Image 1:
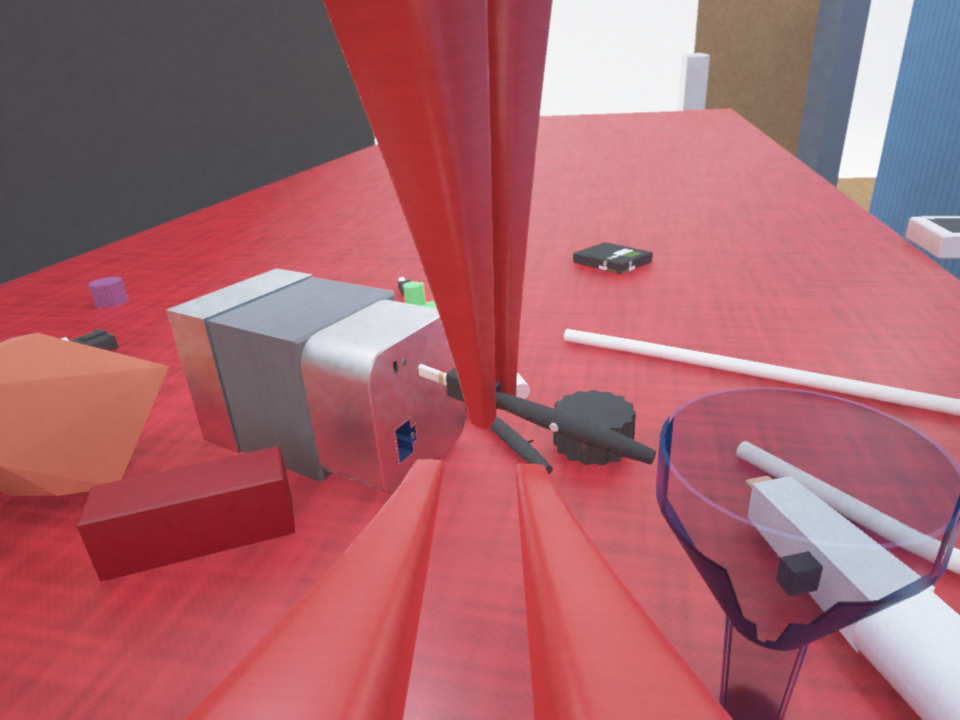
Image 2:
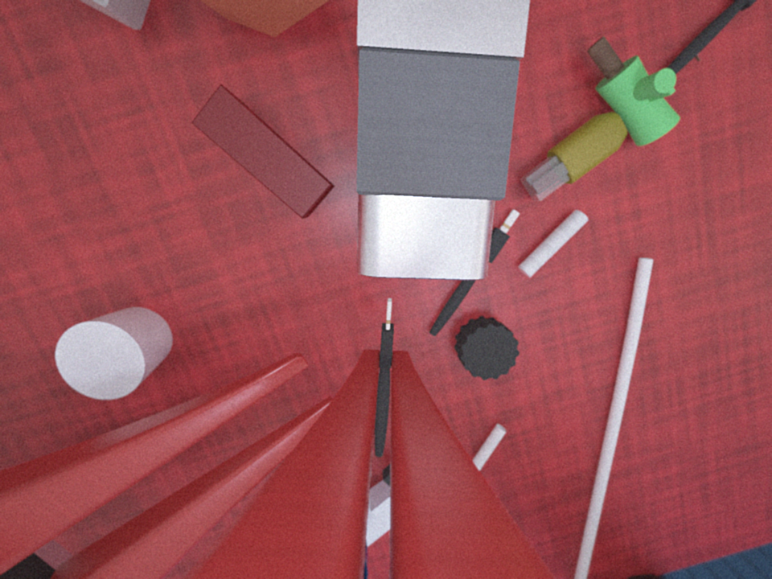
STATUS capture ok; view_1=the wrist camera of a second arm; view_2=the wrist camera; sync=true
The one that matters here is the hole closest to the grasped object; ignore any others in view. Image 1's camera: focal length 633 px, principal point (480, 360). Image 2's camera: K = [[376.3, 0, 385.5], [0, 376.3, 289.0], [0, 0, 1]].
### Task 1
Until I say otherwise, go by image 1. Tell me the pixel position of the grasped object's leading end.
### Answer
(420, 369)
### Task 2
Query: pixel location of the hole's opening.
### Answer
(395, 367)
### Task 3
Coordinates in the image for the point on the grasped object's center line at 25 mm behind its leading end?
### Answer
(497, 398)
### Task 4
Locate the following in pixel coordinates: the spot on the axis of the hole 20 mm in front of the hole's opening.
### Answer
(453, 381)
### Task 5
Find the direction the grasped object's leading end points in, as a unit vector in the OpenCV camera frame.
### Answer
[-0.84, -0.29, 0.45]
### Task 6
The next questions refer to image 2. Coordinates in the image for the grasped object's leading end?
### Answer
(389, 300)
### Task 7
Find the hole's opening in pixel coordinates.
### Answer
(390, 274)
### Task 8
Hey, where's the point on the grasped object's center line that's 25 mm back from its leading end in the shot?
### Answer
(385, 363)
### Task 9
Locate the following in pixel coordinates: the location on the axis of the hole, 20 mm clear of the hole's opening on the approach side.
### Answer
(387, 329)
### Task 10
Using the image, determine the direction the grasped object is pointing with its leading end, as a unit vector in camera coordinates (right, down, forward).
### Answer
[0.06, -0.94, -0.34]
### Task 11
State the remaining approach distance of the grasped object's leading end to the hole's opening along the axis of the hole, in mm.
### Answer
8.9 mm
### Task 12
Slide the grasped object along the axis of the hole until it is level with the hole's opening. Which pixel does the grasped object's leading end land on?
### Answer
(390, 274)
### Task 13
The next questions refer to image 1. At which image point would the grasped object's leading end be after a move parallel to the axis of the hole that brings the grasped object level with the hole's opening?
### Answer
(395, 363)
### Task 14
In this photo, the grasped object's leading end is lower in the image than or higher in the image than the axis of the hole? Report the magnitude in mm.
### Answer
1.0 mm higher
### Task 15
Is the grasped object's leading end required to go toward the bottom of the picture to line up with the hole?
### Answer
yes
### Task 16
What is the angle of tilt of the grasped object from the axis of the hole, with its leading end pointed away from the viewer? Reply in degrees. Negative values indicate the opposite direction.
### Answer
-2.8
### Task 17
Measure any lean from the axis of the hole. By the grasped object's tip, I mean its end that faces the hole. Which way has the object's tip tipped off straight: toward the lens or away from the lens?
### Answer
Toward the lens, by 2.8°.
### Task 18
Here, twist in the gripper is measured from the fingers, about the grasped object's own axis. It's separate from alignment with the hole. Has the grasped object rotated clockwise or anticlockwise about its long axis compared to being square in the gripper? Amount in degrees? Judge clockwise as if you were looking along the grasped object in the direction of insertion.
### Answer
Unclear from this view: somewhere between 5.0° clockwise and 23.0° anticlockwise. A closer look or another angle would help.
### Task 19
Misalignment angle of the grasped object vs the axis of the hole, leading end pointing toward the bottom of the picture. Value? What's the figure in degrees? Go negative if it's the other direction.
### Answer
-5.9
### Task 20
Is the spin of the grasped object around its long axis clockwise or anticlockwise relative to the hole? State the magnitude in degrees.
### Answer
Hard to tell from this view: probably between 18.0° clockwise and 10.0° anticlockwise. I'd look again from closer, or from another side.
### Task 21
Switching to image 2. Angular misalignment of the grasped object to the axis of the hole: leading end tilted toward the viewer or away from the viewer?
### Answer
toward
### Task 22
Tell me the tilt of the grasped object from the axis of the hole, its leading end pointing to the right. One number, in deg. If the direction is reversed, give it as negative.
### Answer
+1.4
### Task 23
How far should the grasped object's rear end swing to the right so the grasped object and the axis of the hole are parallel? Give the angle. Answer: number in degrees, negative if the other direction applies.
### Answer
+1.4
